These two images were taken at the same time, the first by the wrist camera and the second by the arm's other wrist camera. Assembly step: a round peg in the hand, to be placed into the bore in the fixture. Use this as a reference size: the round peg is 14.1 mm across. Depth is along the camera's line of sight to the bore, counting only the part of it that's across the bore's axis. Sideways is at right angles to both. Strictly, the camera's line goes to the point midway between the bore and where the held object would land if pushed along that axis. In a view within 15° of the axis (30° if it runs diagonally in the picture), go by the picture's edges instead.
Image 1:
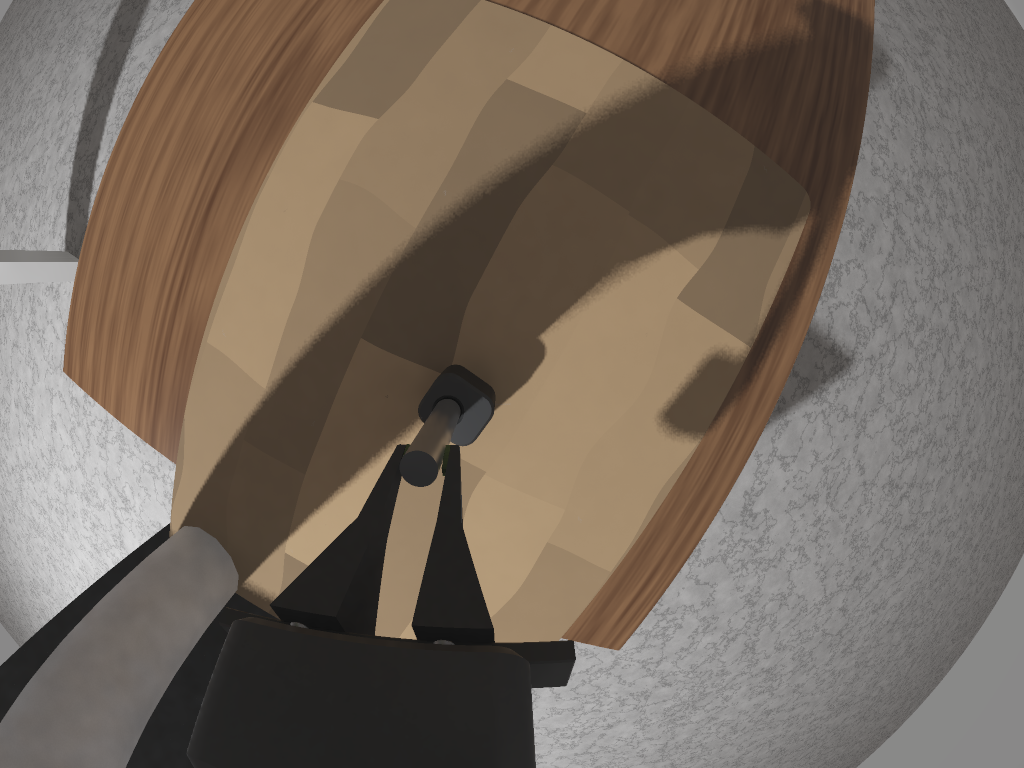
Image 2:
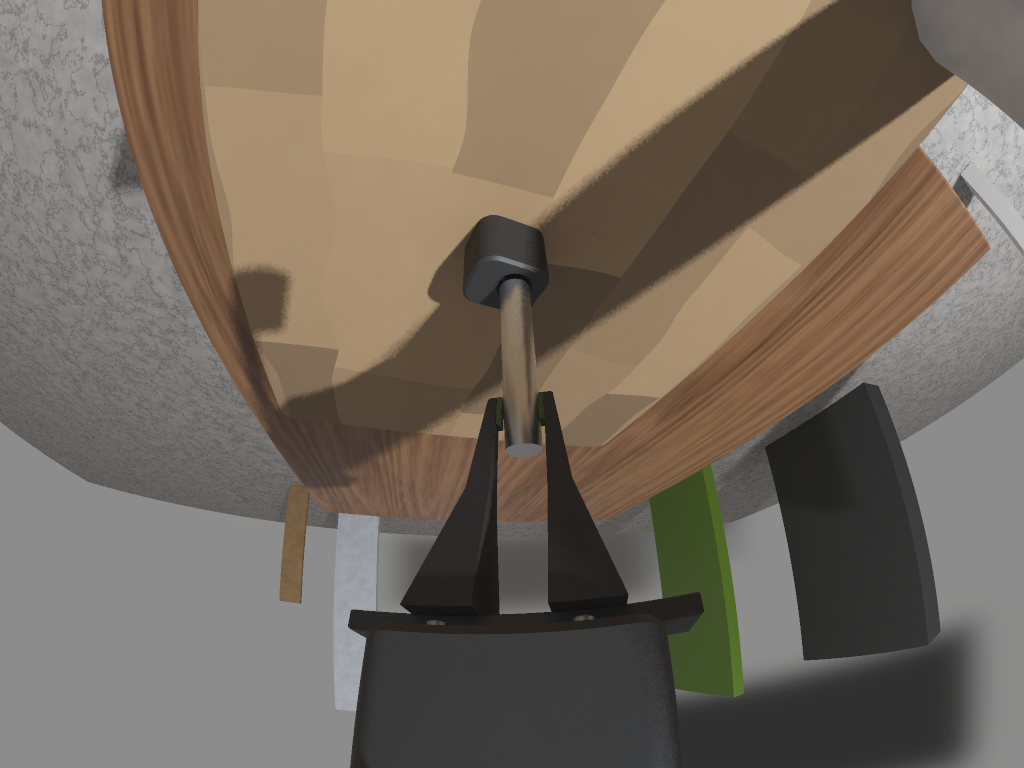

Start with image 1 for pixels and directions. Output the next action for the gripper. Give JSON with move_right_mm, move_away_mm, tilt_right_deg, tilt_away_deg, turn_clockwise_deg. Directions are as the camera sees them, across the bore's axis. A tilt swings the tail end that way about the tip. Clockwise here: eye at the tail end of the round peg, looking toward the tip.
{"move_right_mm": 0.2, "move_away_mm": 0.1, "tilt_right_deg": 0, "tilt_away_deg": 0, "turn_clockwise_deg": 0}
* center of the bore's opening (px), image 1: x=448, y=411
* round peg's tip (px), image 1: x=447, y=411
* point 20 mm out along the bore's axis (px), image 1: x=442, y=421
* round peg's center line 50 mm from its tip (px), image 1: x=432, y=441
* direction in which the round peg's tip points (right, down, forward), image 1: [-0.04, -0.19, 0.98]
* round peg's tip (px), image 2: x=514, y=289
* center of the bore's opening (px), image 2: x=514, y=286
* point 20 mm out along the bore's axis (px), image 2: x=515, y=319
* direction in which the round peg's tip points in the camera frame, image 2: [-0.05, -0.86, 0.51]
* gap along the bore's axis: 1 mm
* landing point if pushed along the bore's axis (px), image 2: x=514, y=287
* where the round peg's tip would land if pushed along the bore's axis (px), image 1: x=447, y=410
